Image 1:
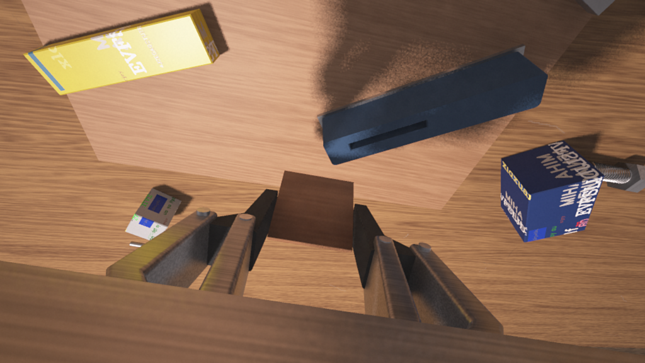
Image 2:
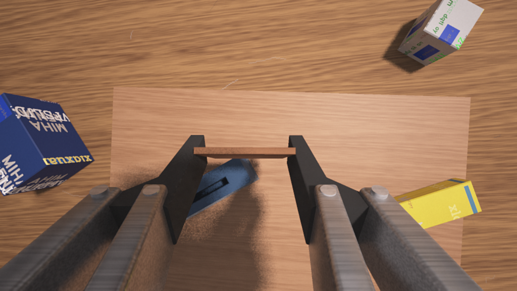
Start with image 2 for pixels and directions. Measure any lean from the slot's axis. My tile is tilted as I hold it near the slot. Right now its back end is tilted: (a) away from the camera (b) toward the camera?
b

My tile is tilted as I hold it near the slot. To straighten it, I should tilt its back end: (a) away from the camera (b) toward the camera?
a

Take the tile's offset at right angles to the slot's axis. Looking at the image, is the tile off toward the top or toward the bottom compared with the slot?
It's off toward the top of the image.

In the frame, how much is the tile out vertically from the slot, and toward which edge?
15.5 mm, toward the top edge

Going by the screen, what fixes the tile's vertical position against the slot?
Bring it lower

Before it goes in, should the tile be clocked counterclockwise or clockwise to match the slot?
counterclockwise

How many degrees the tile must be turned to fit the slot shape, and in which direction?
29° counterclockwise

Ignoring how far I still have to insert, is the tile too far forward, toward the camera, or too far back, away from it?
It's too far forward.

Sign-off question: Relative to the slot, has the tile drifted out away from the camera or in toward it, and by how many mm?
In toward the camera, 40.8 mm
